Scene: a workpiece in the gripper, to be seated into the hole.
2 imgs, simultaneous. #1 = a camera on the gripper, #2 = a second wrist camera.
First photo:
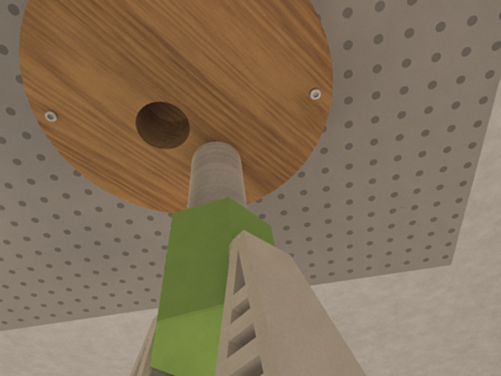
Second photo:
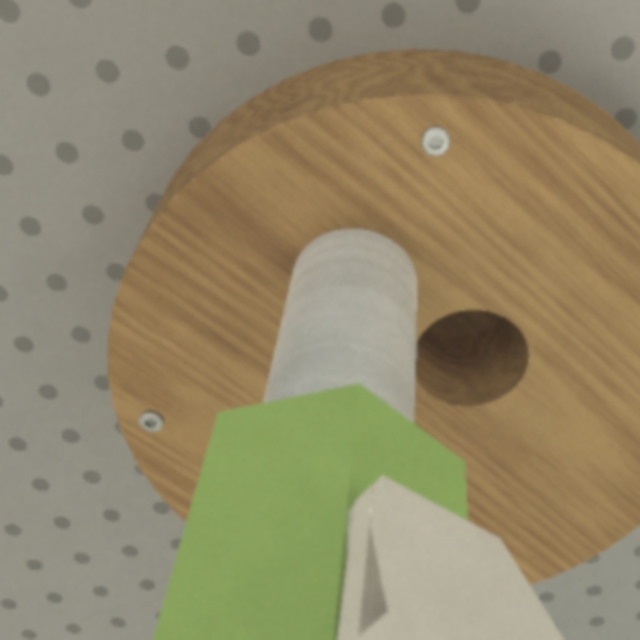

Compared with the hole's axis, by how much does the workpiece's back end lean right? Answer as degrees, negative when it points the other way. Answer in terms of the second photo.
-3
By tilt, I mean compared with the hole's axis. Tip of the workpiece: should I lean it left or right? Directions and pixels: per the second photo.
Left.
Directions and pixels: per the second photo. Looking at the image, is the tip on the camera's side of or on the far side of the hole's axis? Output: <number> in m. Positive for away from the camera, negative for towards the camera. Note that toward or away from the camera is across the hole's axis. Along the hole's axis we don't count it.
-0.021
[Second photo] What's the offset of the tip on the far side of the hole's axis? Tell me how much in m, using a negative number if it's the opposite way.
-0.021
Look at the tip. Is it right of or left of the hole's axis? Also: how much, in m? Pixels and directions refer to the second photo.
left, 0.022 m
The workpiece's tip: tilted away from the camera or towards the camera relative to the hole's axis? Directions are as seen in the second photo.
towards
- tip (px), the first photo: (216, 163)
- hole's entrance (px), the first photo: (162, 126)
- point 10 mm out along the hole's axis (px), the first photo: (159, 137)
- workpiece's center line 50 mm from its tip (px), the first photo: (217, 233)
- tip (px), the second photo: (354, 283)
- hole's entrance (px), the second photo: (470, 359)
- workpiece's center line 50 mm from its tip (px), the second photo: (332, 467)
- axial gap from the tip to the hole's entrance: 0.002 m
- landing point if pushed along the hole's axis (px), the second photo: (355, 278)
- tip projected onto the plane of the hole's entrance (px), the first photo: (216, 160)
